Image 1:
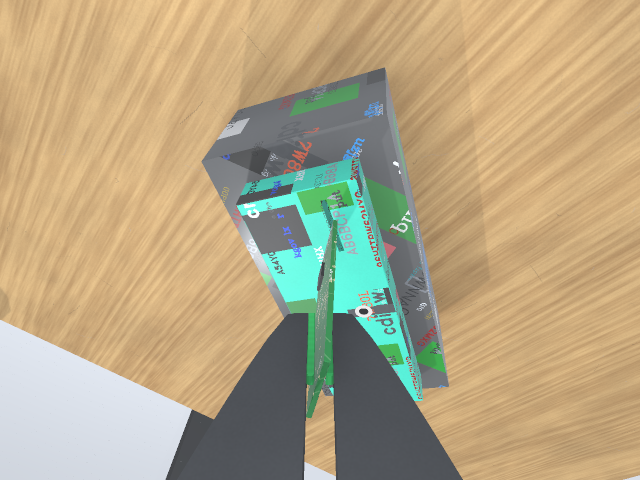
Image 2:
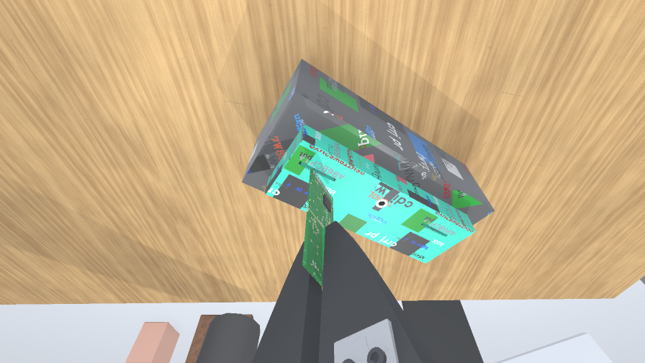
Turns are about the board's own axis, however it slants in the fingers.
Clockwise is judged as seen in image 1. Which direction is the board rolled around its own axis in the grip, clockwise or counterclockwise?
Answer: Clockwise
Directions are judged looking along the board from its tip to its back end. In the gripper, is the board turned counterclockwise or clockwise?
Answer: Counterclockwise
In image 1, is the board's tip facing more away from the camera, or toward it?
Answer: Away
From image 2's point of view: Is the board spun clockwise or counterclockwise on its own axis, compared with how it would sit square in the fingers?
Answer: Clockwise
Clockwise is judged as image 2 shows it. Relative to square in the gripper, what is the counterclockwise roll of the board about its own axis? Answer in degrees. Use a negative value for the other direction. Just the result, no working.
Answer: -12
